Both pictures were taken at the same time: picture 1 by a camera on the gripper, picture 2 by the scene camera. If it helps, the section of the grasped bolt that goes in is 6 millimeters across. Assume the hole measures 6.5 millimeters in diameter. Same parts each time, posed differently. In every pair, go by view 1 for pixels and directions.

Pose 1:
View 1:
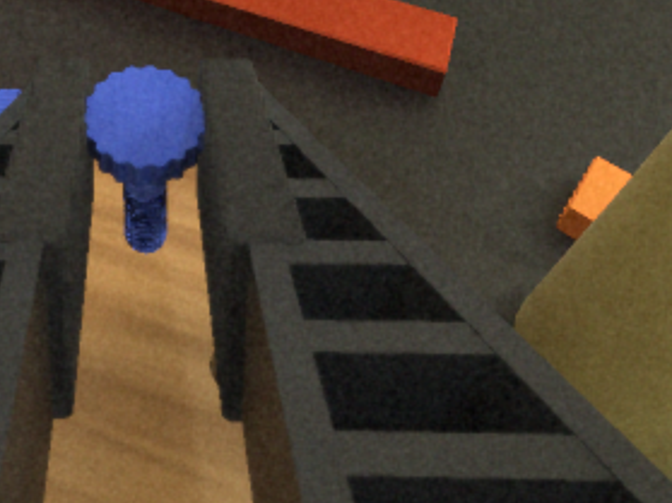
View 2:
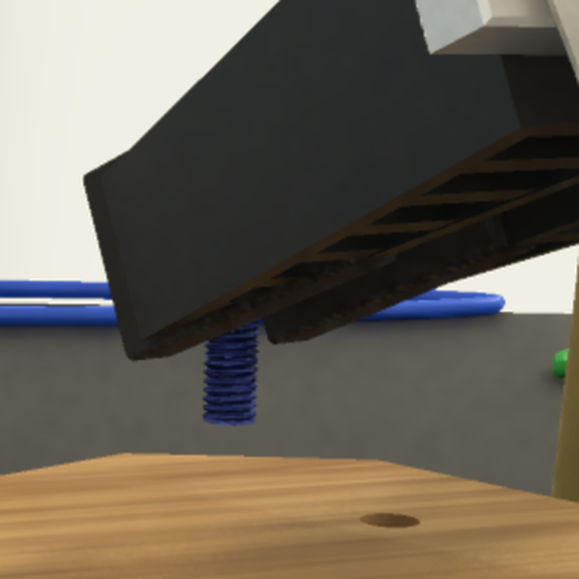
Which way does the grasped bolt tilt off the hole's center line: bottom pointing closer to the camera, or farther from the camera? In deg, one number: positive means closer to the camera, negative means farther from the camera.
0
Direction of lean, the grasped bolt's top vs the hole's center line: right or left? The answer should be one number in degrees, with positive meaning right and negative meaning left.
0

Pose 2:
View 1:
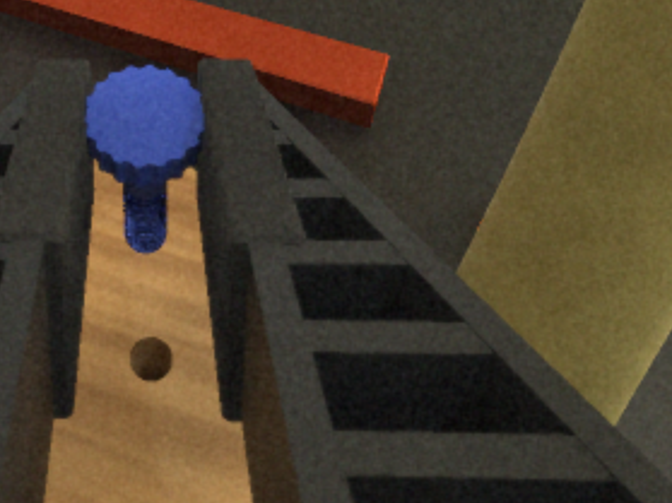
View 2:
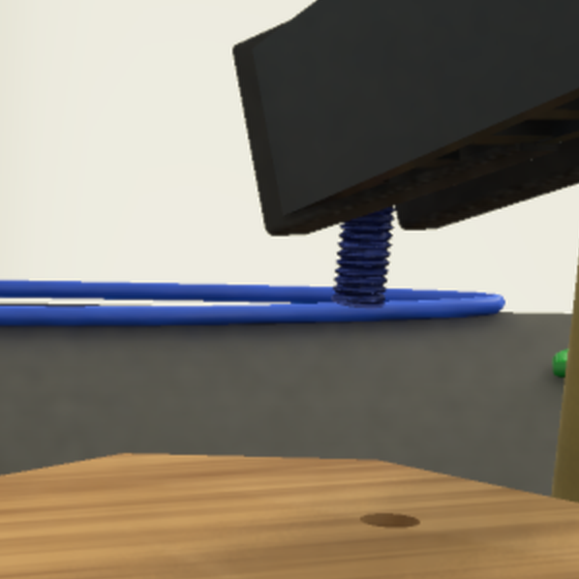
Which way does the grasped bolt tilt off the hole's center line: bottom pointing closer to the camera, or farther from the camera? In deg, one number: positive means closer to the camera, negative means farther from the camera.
-4
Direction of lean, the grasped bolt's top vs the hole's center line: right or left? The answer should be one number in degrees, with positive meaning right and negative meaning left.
1

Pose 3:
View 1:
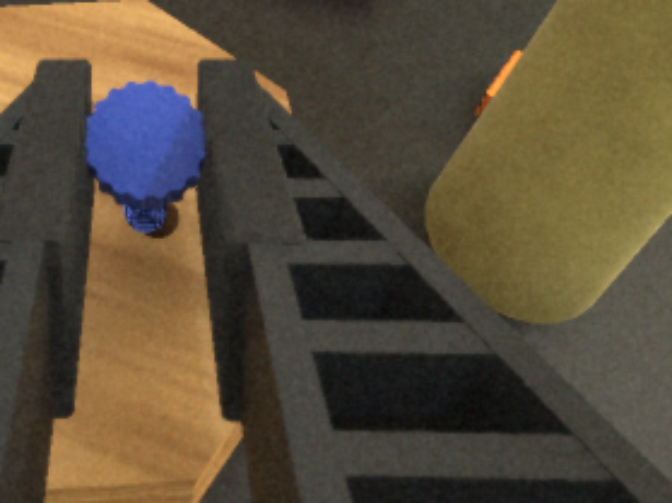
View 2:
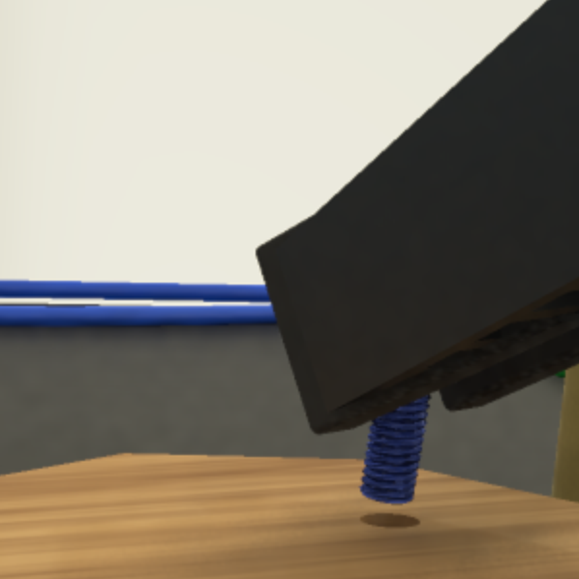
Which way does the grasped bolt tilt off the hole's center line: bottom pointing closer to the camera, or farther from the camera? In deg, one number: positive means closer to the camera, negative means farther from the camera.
-9
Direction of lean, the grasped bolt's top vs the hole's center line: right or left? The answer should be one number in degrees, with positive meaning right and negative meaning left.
0

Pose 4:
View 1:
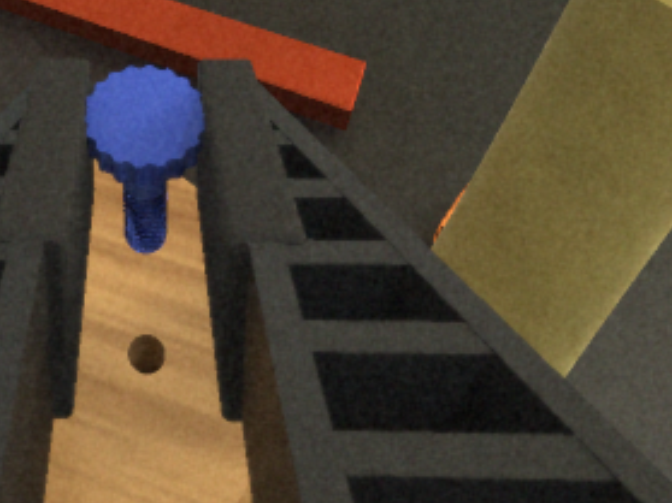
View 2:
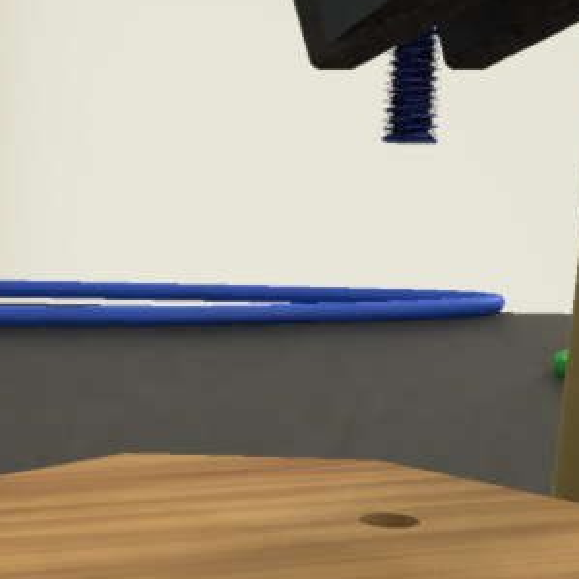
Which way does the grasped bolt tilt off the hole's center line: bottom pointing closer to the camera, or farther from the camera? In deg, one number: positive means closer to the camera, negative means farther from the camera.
0
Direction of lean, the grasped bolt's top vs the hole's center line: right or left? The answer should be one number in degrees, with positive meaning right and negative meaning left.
0
